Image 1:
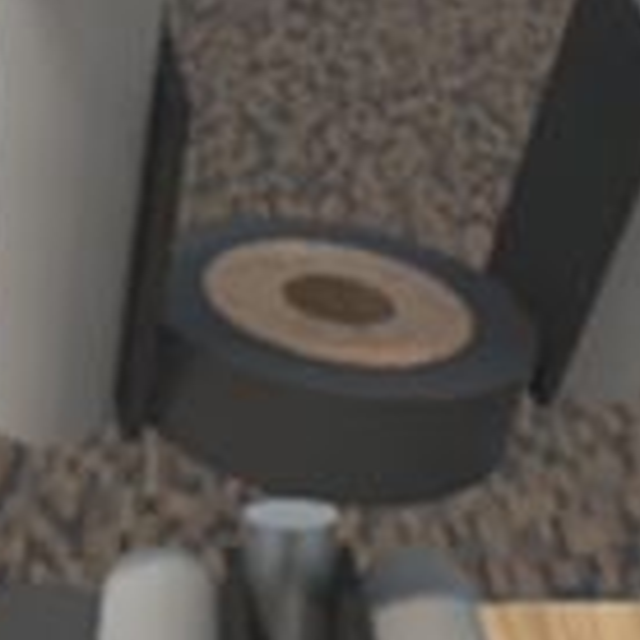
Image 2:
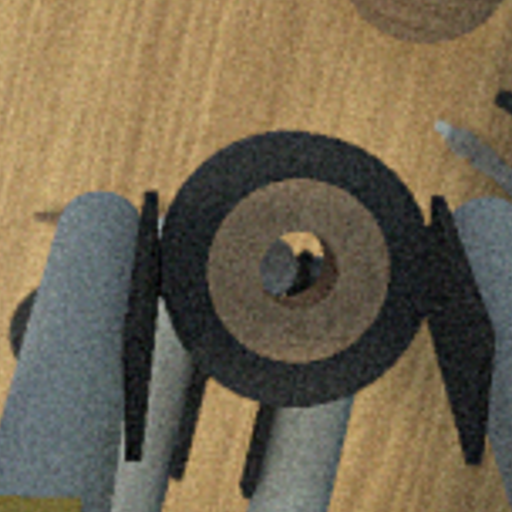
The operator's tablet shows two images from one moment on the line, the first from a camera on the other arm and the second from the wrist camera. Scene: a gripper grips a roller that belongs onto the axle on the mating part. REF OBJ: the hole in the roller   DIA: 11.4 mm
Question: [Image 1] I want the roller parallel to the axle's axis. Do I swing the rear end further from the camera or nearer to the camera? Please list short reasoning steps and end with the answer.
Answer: If it were straight, the roller would be seen about 76° from end-on
It's seen about 62° from end-on
Its rear end leans 76 - 62 = 14° nearer to the camera, so its leading end points further from the camera
=> further
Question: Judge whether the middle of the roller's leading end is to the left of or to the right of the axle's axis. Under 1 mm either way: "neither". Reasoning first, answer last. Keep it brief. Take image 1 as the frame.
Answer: Leading end at x=315, y=405, axle at x=291, y=513
Gap along the axis ≈ 11.6 mm
Pushed straight on, it lands at x=313, y=514
Its miss has a component of 22.5 px to the right
Scale that way ≈ 9.68 px/mm
Offset = 22.5 / 9.68 = 2.3 mm
=> right
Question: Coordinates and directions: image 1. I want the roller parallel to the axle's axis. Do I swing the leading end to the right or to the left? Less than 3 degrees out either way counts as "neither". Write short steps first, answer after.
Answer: Leading end at x=315, y=405
10 mm back along its center line: x=334, y=318
If it were straight, that would be at x=317, y=308
The difference has a component of 16.6 px to the right
At about 10.08 px/mm, that's 16.6 / 10.08 = 1.6 mm
Its rear end leans asin(1.6 / 10) = 9° that way, so its leading end points to the left
=> right
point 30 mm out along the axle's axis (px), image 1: x=296, y=224
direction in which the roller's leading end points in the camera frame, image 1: [-0.15, 0.85, 0.51]
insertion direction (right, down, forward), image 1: [0.00, 0.96, 0.28]
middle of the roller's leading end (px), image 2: x=286, y=259
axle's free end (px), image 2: x=268, y=265
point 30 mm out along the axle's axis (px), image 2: x=280, y=233
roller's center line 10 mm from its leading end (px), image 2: x=296, y=268
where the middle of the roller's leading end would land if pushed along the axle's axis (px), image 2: x=281, y=270
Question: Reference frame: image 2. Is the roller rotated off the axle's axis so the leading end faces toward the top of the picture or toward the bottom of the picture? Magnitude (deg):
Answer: 16 degrees up
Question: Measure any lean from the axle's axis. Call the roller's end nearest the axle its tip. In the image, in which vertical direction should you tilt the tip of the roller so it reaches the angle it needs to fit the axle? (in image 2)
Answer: Down
